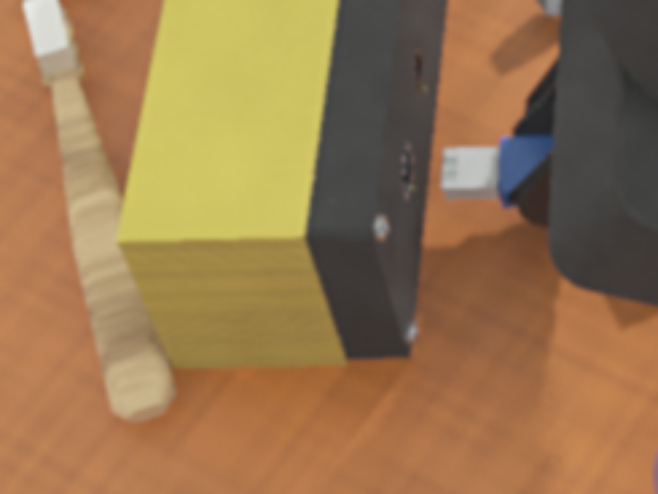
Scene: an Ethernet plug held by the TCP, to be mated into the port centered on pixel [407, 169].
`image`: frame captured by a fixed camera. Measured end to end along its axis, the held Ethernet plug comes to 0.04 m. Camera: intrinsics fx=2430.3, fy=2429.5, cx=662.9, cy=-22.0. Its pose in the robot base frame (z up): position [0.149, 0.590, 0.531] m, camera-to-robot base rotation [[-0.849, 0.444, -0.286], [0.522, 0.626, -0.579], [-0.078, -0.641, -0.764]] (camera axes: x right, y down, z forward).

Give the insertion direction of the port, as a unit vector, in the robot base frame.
[0.84, -0.54, 0.00]

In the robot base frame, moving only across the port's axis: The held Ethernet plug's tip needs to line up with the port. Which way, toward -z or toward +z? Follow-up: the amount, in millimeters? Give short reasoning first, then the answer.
Move toward the bottom of the picture ≈ -1.4 mm, along [0.44, 0.68, -0.58]
Move further from the camera ≈ -15.0 mm, along [-0.32, -0.49, -0.81]
z: -1.4 × -0.58 + -15.0 × -0.81 = 13.0 mm
So: +z, 13.0 mm

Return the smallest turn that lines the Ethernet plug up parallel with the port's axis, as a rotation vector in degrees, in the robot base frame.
[0, 0, 0]
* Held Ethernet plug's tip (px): (444, 174)
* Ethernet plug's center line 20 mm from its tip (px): (520, 172)
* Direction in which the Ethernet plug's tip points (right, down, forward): [-1.00, 0.03, 0.08]
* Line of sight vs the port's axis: 80 deg
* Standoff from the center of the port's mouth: 7.2 mm
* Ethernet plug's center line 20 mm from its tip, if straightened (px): (520, 172)
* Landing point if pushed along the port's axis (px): (417, 174)
